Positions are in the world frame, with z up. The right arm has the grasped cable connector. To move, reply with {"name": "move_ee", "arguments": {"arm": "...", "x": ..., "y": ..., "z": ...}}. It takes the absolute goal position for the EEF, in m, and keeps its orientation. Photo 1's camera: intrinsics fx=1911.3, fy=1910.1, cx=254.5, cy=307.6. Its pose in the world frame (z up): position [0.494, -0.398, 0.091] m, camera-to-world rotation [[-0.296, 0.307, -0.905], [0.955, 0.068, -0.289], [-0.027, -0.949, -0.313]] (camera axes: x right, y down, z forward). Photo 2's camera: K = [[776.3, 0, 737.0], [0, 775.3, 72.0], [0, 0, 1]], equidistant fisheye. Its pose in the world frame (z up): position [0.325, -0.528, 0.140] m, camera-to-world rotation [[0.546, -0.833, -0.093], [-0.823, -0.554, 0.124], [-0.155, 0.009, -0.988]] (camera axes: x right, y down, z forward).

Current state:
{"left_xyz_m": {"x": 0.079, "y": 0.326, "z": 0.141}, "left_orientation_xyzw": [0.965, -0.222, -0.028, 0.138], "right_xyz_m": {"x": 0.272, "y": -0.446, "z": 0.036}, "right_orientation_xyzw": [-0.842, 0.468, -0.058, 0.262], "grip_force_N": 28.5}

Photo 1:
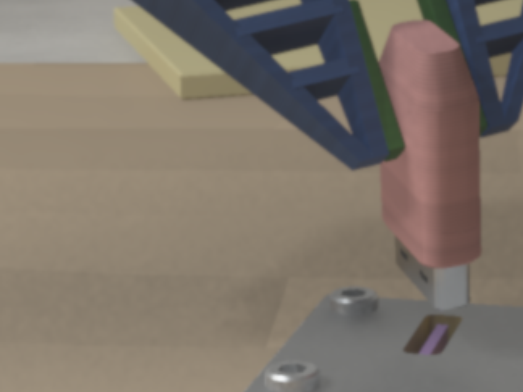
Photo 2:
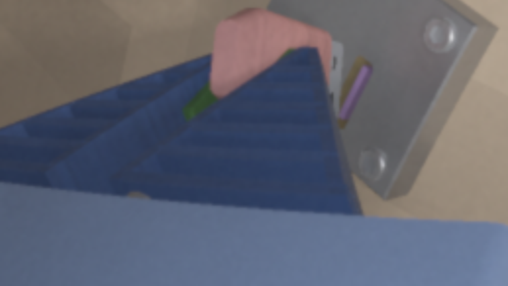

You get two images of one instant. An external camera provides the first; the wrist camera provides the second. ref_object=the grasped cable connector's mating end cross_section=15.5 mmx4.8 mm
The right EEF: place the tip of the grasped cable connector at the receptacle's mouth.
{"name": "move_ee", "arguments": {"arm": "right", "x": 0.270, "y": -0.446, "z": 0.028}}

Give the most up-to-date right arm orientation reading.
[-0.842, 0.468, -0.058, 0.262]

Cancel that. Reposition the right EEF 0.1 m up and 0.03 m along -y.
{"name": "move_ee", "arguments": {"arm": "right", "x": 0.272, "y": -0.476, "z": 0.136}}
